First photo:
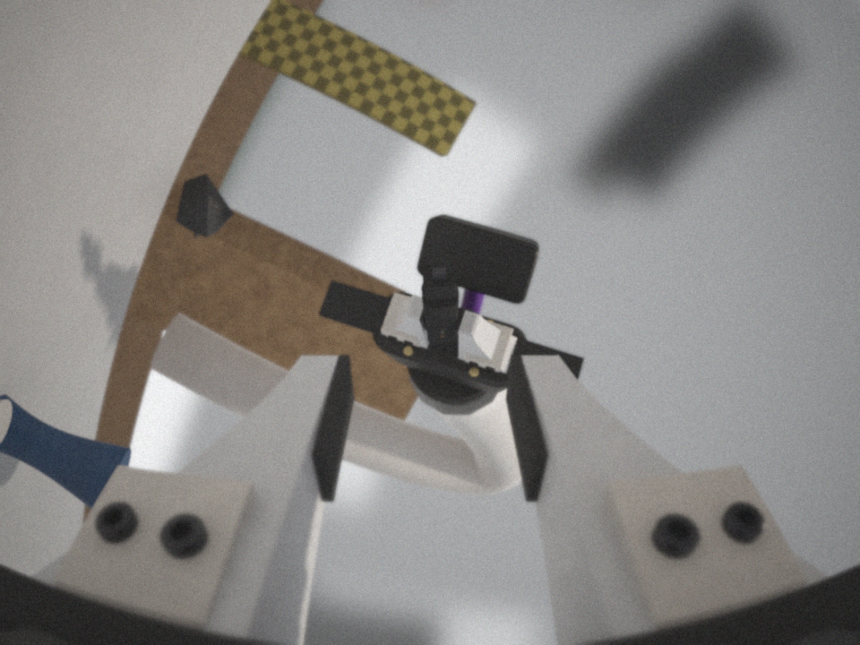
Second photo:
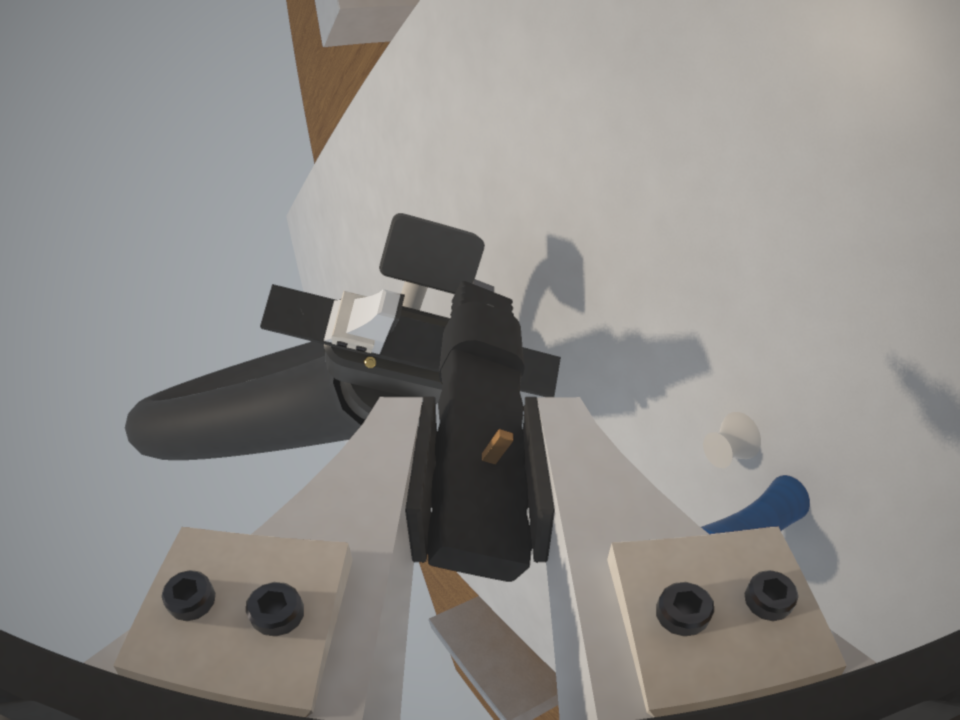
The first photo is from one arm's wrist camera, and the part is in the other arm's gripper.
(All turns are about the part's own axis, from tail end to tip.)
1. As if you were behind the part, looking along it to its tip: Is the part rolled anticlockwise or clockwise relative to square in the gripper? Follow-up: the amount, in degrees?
Clockwise, 24.2°
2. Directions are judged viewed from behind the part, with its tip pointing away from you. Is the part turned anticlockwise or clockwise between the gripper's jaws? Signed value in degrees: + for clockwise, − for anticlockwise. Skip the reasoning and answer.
24.2
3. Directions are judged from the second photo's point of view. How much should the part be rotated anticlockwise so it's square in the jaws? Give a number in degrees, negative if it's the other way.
24.2
